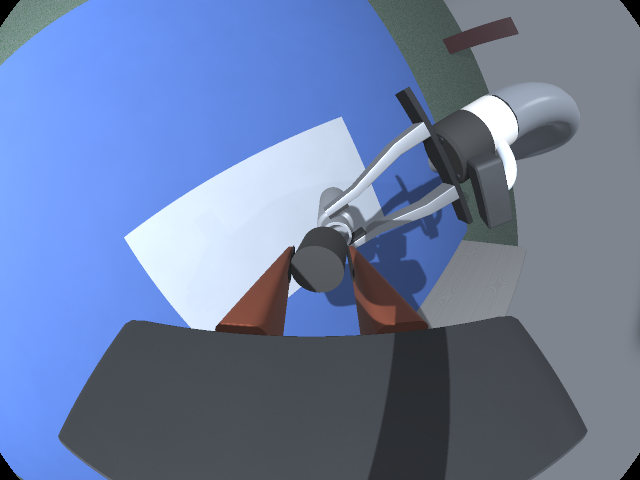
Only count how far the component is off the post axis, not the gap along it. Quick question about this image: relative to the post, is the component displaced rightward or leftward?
It's displaced leftward.

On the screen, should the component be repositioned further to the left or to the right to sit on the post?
It should be repositioned further to the right.

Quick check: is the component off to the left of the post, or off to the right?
It's off to the left.

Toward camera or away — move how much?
5 mm away from the camera.

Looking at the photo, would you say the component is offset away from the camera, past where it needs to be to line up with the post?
No

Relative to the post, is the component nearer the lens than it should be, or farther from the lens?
Nearer

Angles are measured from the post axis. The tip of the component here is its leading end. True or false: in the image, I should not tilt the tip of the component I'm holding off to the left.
False

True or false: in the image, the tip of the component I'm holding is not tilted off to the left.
True
